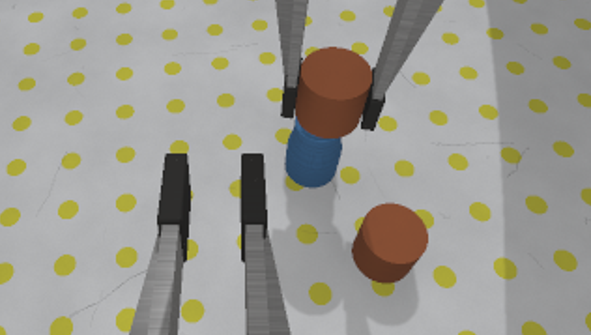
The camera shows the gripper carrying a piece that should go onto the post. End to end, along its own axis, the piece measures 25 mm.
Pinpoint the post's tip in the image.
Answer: (319, 121)

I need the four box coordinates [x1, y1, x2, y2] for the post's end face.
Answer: [296, 102, 343, 140]

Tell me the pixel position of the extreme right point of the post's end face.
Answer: (343, 125)

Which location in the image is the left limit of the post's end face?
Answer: (296, 116)

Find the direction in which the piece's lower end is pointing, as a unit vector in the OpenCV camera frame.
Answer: [0.01, 0.58, 0.81]

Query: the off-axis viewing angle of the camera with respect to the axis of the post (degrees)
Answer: 37°

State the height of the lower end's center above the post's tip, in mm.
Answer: 14.3 mm

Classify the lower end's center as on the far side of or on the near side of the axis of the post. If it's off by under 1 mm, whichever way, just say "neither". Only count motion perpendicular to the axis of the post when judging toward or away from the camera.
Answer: near side

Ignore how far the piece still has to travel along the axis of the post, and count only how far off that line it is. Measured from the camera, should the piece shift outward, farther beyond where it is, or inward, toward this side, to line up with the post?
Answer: Outward

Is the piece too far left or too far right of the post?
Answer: right

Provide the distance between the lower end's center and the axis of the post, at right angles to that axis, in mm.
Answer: 6.1 mm
